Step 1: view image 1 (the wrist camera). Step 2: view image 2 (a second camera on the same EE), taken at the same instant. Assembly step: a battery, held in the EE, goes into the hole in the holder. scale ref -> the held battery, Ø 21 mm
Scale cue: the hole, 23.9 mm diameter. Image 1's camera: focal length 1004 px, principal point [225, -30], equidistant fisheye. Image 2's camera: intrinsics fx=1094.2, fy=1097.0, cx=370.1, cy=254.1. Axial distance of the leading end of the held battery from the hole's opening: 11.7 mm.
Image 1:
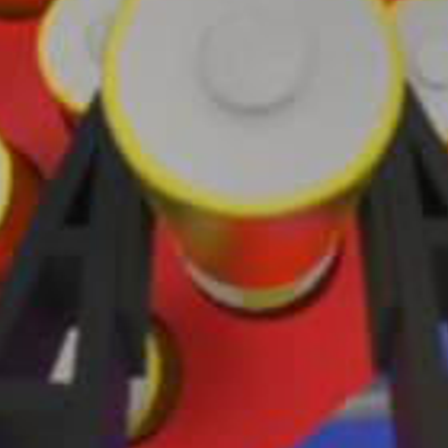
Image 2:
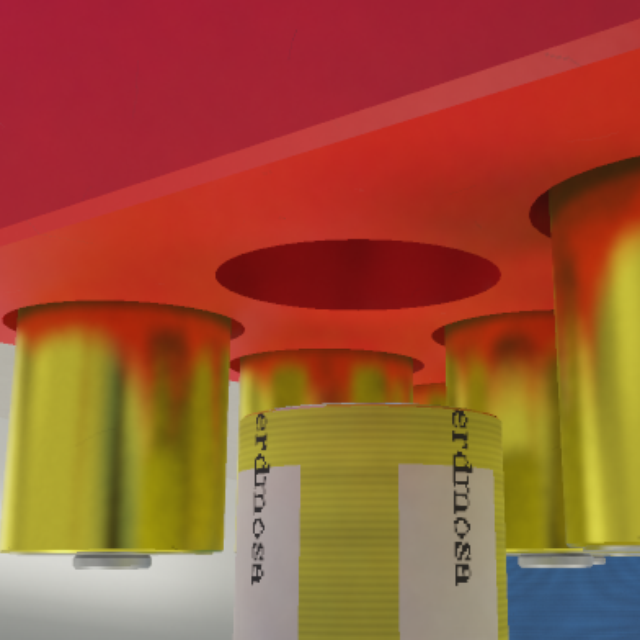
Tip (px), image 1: [256, 232]
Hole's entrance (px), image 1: [263, 241]
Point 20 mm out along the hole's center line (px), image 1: [263, 217]
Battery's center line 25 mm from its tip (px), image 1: [255, 195]
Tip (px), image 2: [370, 418]
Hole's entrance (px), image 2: [358, 279]
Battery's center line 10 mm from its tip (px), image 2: [370, 547]
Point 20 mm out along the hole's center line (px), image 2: [358, 525]
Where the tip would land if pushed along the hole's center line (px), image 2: [370, 277]
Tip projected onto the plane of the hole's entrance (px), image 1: [256, 244]
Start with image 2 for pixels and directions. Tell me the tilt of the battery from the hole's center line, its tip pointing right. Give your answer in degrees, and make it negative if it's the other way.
0.2
